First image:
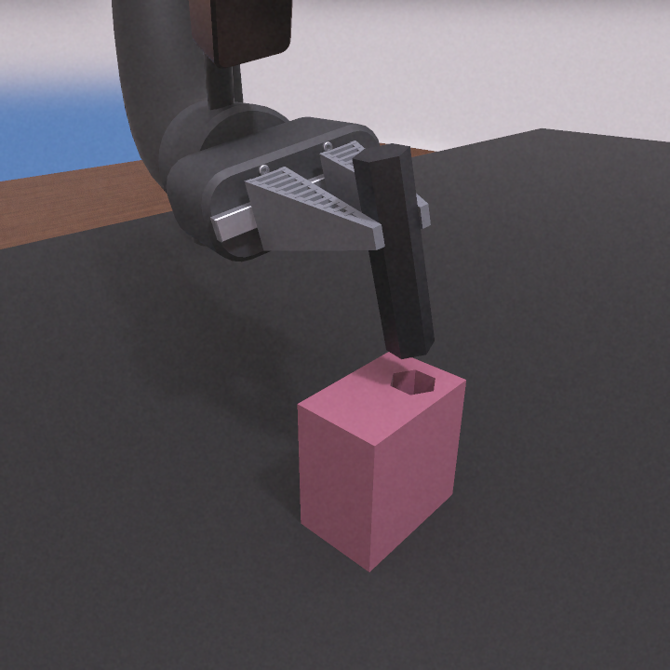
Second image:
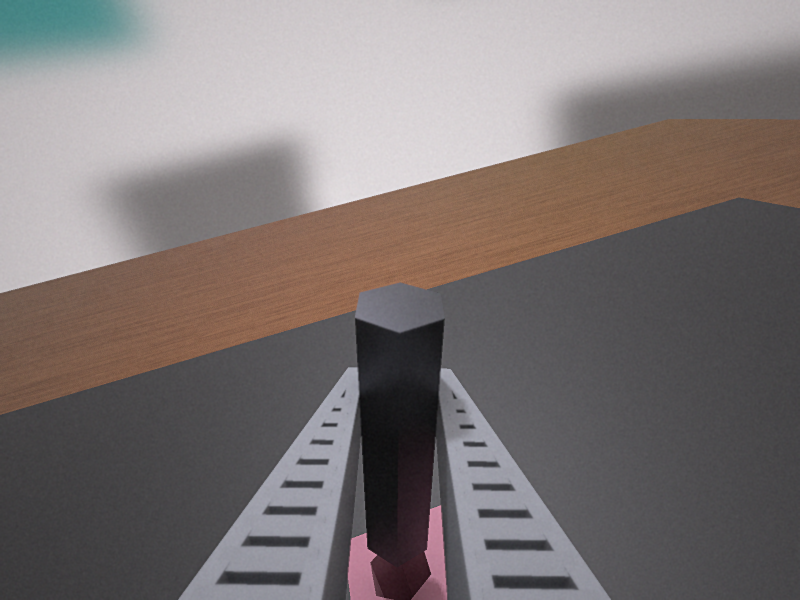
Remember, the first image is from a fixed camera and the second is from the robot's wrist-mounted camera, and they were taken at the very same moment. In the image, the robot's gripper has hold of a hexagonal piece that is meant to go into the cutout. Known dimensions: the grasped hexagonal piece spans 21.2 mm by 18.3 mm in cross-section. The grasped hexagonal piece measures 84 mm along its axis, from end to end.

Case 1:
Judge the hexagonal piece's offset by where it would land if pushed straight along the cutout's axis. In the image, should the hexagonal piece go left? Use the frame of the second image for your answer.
Yes

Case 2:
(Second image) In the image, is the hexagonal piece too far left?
No

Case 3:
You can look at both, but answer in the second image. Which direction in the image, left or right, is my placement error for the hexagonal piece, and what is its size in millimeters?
Right, 3 mm

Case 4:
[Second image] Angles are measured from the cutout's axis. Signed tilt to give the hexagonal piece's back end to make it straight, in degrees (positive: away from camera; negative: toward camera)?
+6°

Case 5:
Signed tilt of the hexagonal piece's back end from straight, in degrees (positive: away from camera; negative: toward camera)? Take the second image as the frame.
-6°

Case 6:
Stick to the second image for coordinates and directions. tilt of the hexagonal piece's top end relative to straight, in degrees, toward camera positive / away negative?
+6°

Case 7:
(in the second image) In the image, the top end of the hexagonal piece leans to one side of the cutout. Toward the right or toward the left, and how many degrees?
Toward the right, 11°

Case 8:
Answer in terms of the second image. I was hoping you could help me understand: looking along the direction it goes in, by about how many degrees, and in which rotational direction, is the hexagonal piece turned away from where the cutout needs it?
15° clockwise
